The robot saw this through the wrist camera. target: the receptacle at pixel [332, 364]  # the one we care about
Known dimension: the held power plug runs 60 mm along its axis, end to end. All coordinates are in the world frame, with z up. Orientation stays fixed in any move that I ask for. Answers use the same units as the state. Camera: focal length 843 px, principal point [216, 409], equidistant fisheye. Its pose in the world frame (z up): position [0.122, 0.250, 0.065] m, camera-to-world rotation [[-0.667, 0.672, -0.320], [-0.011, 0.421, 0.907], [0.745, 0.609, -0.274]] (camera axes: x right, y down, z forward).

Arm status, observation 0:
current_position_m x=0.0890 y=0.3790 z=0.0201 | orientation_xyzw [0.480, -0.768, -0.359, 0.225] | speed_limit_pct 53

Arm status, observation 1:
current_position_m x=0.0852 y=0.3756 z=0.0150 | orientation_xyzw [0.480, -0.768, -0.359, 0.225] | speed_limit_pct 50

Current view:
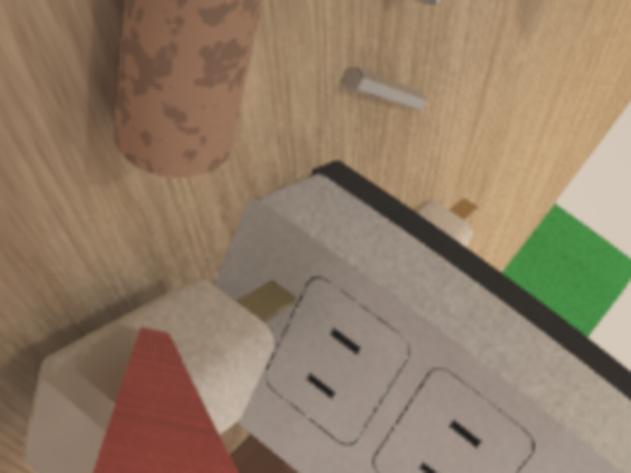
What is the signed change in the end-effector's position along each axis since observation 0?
x=-0.0038 y=-0.0034 z=-0.0051

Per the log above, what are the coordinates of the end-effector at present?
x=0.0852 y=0.3756 z=0.0150

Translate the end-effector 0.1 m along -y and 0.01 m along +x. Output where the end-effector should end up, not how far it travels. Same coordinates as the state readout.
x=0.0952 y=0.2756 z=0.0150

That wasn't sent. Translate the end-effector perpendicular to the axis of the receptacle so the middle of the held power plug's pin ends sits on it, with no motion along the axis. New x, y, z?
x=0.0862 y=0.3777 z=0.0302
